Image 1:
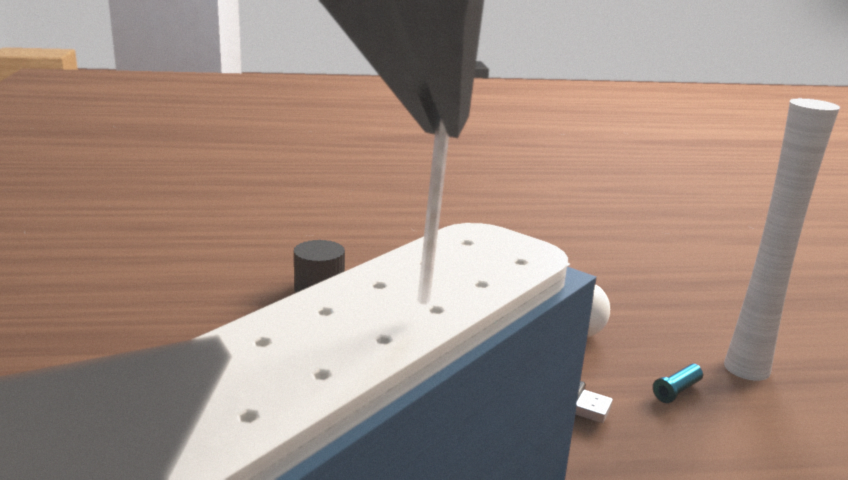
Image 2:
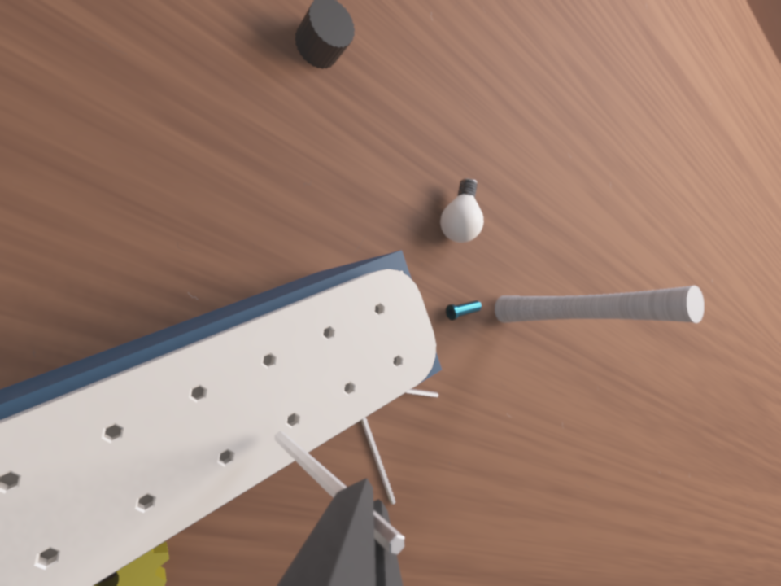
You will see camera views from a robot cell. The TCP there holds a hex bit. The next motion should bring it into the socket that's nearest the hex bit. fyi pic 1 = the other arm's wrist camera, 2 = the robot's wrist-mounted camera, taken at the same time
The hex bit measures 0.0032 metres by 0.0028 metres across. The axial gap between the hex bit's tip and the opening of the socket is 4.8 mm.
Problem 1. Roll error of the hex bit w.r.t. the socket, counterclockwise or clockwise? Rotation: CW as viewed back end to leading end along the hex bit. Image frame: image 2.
Counterclockwise
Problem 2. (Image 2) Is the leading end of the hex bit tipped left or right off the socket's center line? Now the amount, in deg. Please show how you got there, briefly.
Leading end at (279, 436)
50 mm back along its center line: (367, 517)
If it were straight, that would be at (362, 503)
The difference has a component of 5.5 px right
At about 5.07 px/mm, that's 5.5 / 5.07 = 1.1 mm
Its back end leans asin(1.1 / 50) = 1° that way, so its leading end points left
So: 1° left
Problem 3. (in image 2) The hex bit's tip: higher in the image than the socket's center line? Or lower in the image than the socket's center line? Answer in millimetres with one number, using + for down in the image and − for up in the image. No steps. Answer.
2.8
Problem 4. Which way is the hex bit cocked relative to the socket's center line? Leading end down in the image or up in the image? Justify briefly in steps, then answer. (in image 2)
Leading end at (279, 436)
50 mm back along its center line: (367, 517)
If it were straight, that would be at (362, 503)
The difference has a component of 15.6 px down in the image
At about 5.71 px/mm, that's 15.6 / 5.71 = 2.7 mm
Its back end leans asin(2.7 / 50) = 3° that way, so its leading end points up in the image
So: Up
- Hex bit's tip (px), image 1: (423, 302)
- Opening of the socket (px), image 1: (436, 309)
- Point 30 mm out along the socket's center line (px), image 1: (443, 200)
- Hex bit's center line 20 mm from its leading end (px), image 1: (431, 229)
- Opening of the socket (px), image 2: (293, 420)
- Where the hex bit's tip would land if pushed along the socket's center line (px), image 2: (274, 432)
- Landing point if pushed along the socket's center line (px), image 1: (422, 319)
